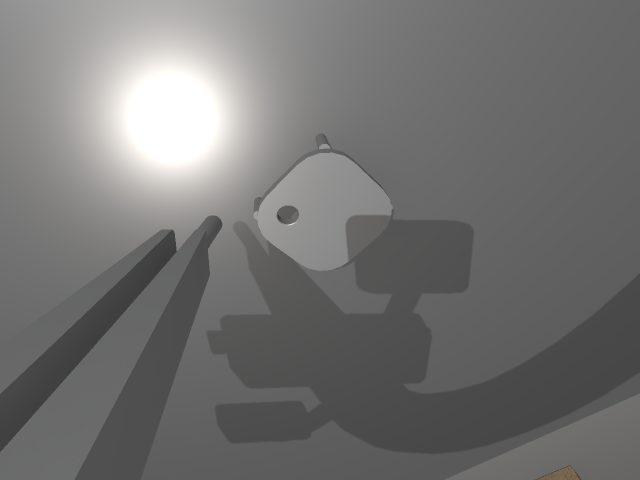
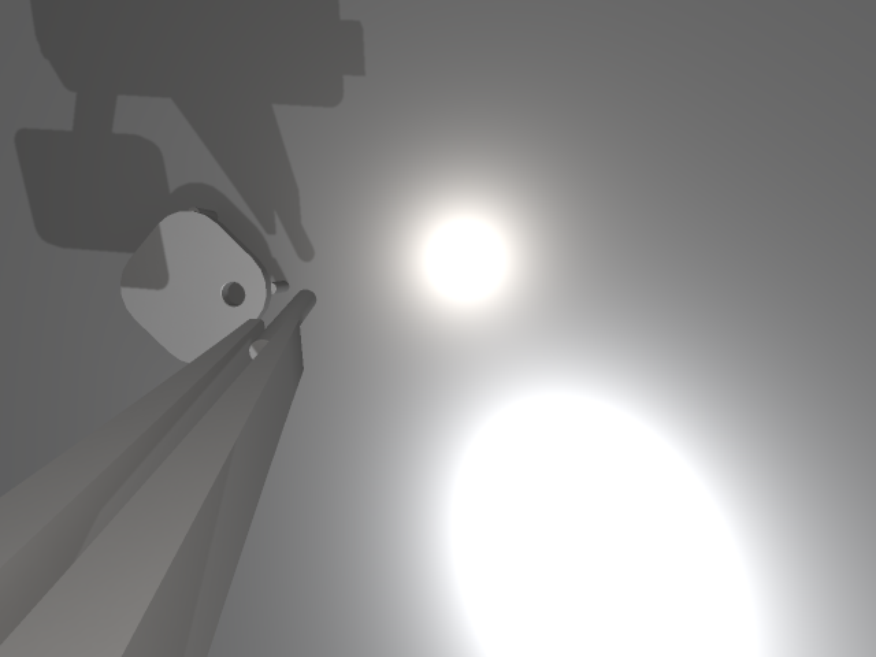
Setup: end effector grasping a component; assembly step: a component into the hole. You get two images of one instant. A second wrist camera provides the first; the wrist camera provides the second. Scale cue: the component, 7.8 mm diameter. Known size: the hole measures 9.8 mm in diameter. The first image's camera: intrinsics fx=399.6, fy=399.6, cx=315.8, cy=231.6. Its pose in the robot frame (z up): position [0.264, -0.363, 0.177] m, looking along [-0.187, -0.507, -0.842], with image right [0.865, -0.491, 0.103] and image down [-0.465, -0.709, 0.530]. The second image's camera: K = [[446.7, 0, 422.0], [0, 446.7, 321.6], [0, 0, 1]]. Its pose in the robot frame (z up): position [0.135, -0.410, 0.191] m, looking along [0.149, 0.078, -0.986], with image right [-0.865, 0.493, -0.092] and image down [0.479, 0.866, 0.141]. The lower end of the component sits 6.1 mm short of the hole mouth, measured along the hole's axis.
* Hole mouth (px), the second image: (232, 294)
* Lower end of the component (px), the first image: (213, 223)
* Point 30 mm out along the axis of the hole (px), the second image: (187, 301)
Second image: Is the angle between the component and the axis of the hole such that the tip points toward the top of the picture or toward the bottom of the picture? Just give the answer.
Up
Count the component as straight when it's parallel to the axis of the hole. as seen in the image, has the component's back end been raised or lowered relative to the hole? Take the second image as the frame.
it's been lowered.
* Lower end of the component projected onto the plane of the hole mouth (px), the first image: (214, 216)
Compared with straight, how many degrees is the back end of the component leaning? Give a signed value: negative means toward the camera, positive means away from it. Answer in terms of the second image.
-3°
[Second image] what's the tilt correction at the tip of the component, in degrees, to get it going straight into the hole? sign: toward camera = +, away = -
+3°
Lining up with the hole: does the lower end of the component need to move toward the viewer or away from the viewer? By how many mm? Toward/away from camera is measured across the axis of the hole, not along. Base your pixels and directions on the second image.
32 mm away
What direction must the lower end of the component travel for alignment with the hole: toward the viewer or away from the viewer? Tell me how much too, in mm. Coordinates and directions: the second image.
32 mm away
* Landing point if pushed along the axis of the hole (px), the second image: (311, 297)
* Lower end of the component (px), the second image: (306, 299)
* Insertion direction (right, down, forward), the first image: [-0.10, -0.53, 0.84]
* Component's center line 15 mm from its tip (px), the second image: (296, 311)
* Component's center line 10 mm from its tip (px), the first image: (207, 231)
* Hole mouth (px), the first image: (288, 215)
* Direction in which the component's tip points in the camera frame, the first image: [-0.01, -0.34, 0.94]
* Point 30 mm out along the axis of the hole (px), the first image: (291, 253)
